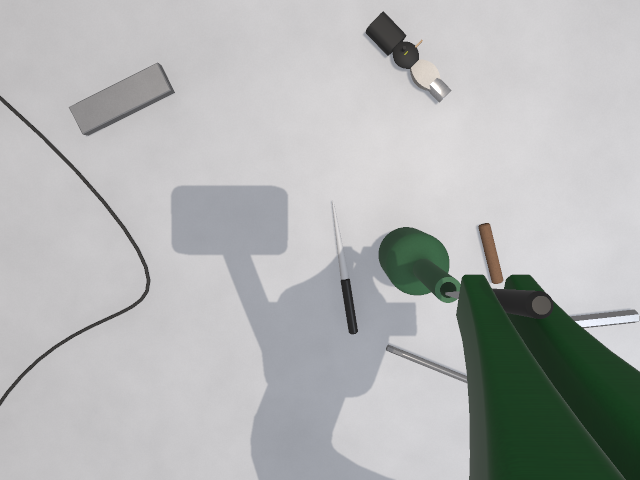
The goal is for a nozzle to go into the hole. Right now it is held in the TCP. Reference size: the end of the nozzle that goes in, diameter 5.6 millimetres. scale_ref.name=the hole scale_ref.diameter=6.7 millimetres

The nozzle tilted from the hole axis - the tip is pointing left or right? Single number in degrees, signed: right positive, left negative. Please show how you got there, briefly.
Tip at [446, 293]
50 mm back along its center line: [487, 298]
If it were straight, that would be at [489, 331]
The difference has a component of 1.9 px left
At about 3.46 px/mm, that's 1.9 / 3.46 = 0.5 mm
Its tail end leans asin(0.5 / 50) = 1° that way, so its tip points right
So: 1
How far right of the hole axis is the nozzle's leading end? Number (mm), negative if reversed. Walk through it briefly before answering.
Tip at [446, 293], hole at [448, 289]
Gap along the axis ≈ 5.1 mm
Pushed straight in, it lands at [443, 291]
Its miss has a component of 4.6 px left
Scale that way ≈ 2.46 px/mm
Offset = 4.6 / 2.46 = 1.9 mm
So: -1.9
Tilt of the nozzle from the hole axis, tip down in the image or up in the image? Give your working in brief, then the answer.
Tip at [446, 293]
50 mm back along its center line: [487, 298]
If it were straight, that would be at [489, 331]
The difference has a component of 32.0 px up in the image
At about 3.36 px/mm, that's 32.0 / 3.36 = 9.5 mm
Its tail end leans asin(9.5 / 50) = 11° that way, so its tip points down in the image
So: Down
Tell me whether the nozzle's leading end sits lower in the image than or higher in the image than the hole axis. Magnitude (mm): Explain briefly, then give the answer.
Tip at [446, 293], hole at [448, 289]
Gap along the axis ≈ 5.1 mm
Pushed straight in, it lands at [443, 291]
Its miss has a component of 1.1 px down in the image
Scale that way ≈ 2.41 px/mm
Offset = 1.1 / 2.41 = 0.5 mm
So: Lower, 0.5 mm
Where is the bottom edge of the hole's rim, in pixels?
[448, 297]
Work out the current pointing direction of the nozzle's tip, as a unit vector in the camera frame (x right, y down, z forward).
[0.03, 0.09, 1.00]
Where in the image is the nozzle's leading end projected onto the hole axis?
[451, 292]
